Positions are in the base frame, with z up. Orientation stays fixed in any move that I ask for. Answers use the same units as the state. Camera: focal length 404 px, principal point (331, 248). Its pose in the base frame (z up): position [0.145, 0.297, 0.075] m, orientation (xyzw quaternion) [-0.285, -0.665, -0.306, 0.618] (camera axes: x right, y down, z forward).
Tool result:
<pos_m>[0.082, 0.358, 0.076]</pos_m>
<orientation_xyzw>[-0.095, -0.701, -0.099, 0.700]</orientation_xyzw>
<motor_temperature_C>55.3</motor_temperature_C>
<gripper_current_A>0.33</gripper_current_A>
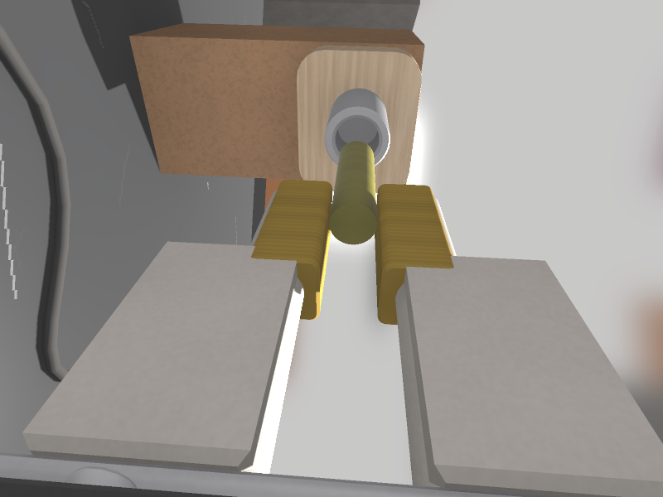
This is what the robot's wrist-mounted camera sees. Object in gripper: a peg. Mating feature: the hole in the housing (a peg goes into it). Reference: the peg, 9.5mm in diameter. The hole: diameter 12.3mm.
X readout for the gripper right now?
0.082 m
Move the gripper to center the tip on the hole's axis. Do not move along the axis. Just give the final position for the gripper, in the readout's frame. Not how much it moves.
[0.081, 0.355, 0.076]
